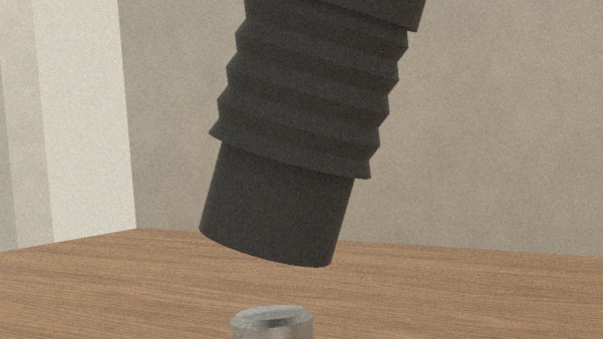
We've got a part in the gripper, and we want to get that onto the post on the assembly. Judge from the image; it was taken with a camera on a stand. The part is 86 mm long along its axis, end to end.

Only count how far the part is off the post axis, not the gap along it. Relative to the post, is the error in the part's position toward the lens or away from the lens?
Toward the lens

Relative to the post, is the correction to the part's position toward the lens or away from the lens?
Away from the lens

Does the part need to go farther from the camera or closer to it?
Farther from the camera, by 2 mm.

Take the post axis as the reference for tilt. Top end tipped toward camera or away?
toward

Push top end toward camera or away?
away

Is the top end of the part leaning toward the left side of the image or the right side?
Right side

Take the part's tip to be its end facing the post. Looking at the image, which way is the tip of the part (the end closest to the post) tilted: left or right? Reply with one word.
left
